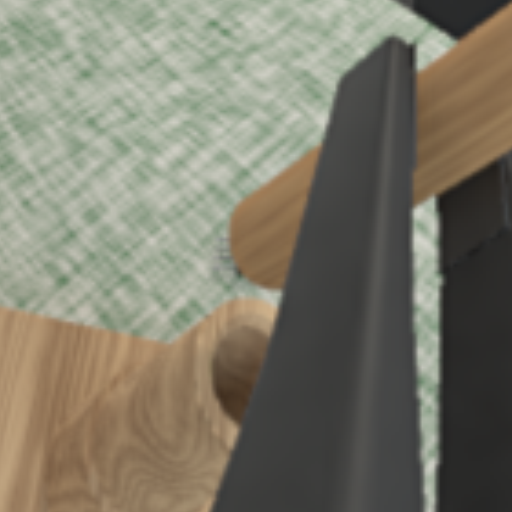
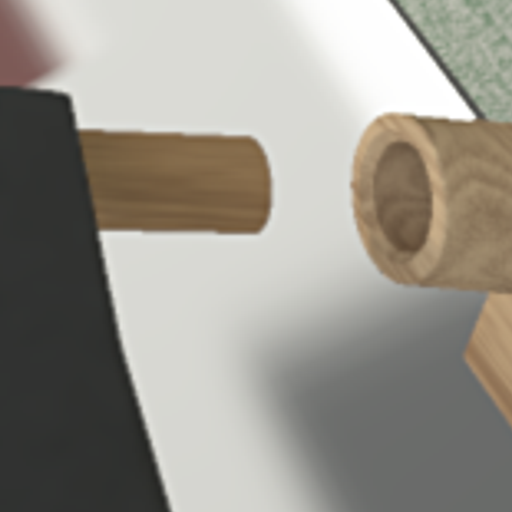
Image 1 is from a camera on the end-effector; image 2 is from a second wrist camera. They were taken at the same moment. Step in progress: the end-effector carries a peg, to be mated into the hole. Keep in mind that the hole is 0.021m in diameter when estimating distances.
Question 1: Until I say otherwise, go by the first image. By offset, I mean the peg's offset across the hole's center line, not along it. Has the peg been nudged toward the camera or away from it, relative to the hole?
Away from it
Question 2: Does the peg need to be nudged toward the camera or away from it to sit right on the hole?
Toward it
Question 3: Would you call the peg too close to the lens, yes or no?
No
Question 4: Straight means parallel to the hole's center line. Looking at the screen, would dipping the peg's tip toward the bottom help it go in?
Yes
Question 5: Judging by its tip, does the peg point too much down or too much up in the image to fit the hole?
up
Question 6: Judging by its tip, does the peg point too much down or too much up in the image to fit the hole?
up
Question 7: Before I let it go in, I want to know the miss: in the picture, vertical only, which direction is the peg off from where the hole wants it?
Up
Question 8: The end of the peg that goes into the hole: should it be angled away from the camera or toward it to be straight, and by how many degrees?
Toward the camera, 3.4°
